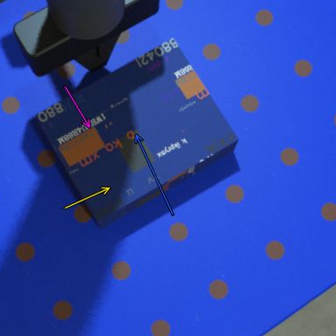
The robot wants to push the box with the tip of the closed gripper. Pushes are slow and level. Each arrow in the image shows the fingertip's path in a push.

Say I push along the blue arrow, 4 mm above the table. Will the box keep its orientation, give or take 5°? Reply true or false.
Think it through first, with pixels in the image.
The push goes from (172, 214) to (136, 135).
In the image, it goes mostly up.
The center of mass is at (137, 133). Projected to the push's height, it's at (137, 138).
The push's line passes through the center of mass.
Pushing up, through the center of mass, slides it with almost no turn.
Answer: true
